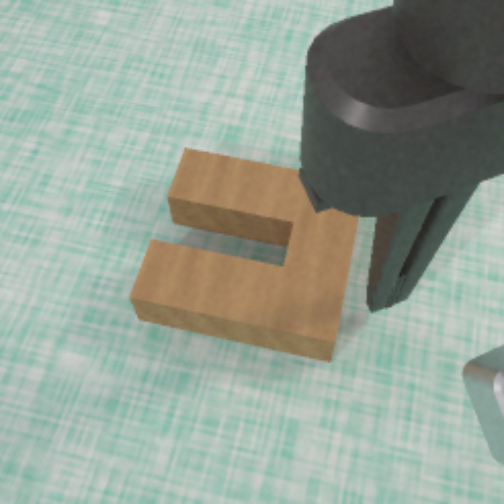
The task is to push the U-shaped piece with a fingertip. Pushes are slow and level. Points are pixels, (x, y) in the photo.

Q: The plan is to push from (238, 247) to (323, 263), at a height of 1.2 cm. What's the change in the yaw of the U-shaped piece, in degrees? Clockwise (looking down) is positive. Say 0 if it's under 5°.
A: 0
